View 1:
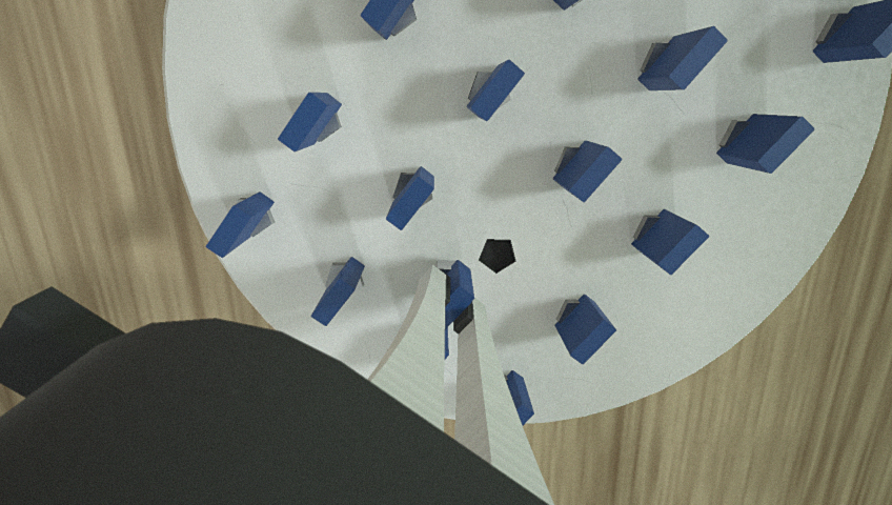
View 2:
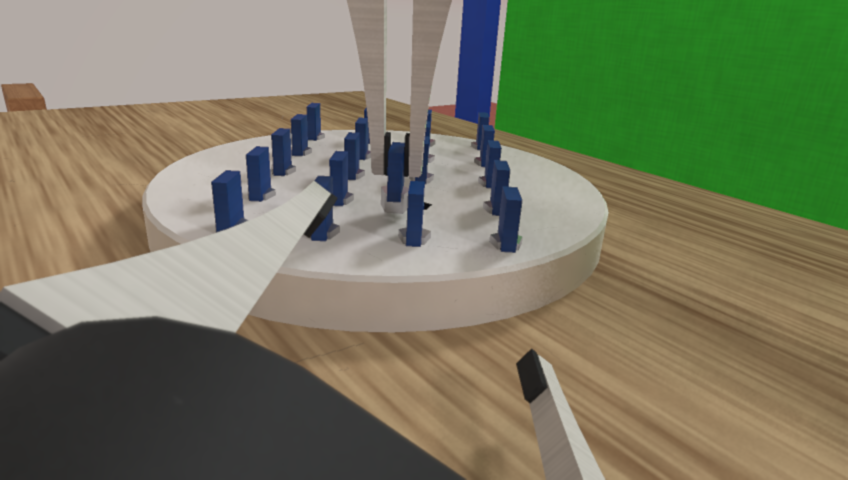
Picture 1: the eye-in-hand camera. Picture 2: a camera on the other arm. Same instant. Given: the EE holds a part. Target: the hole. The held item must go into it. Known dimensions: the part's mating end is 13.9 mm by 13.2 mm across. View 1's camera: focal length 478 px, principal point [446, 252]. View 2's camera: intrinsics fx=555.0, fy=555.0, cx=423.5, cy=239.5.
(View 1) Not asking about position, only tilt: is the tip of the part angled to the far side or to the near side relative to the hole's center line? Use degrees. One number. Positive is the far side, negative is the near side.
-2

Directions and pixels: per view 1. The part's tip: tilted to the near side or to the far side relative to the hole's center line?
Near side

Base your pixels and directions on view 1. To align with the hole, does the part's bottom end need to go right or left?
Right

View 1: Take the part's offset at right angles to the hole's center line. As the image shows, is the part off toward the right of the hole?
No

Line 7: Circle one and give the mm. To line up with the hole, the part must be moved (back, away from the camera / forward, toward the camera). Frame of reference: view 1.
Forward, toward the camera, 2.2 mm

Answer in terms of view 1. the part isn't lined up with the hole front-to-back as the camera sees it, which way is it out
back, away from the camera
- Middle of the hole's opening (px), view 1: [497, 254]
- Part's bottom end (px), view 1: [448, 274]
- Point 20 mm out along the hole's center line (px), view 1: [505, 274]
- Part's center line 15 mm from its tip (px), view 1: [449, 291]
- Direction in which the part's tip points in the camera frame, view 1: [0.00, -0.34, 0.94]
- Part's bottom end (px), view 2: [394, 208]
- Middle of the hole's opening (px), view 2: [418, 205]
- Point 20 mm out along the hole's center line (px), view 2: [420, 165]
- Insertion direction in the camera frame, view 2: [-0.05, 0.92, 0.40]
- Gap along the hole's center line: 3.5 mm
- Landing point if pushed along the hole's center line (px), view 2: [394, 215]
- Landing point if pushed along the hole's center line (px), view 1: [448, 271]

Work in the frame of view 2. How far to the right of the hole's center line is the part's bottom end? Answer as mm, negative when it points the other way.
-11.0

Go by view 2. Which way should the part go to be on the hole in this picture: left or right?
right
